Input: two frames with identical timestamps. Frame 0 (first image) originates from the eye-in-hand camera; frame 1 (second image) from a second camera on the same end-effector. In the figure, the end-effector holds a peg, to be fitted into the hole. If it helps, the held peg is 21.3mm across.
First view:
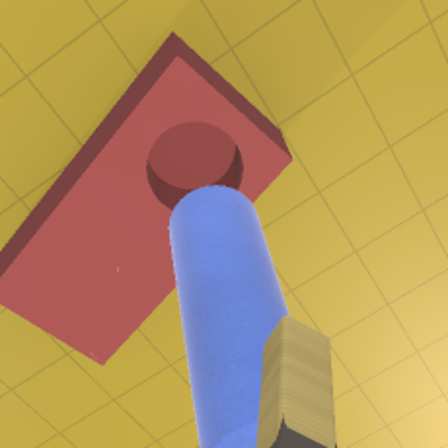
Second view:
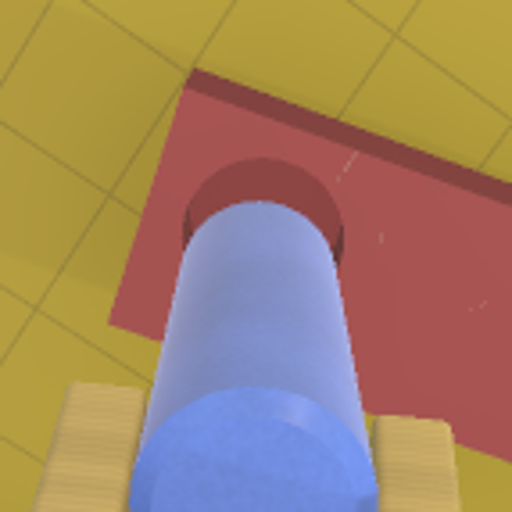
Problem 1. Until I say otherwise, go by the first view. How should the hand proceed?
Swing the peg's tail end 2 deg toward the camera, pivoting on its leading end. Shift the peg 1.8 mm left. Then slide it straight in.
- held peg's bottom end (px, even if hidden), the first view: (213, 224)
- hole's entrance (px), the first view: (195, 170)
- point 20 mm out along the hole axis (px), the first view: (201, 202)
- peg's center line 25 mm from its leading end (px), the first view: (226, 279)
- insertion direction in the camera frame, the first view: [-0.15, -0.64, 0.76]
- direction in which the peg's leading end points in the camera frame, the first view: [-0.16, -0.66, 0.73]
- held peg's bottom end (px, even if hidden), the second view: (258, 275)
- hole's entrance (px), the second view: (262, 239)
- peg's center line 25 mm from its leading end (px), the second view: (257, 324)
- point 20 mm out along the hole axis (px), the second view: (258, 273)
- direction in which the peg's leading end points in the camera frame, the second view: [-0.02, -0.37, 0.93]
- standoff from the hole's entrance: 29.9 mm
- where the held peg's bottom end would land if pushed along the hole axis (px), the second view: (264, 225)
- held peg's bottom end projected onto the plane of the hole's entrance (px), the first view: (203, 174)
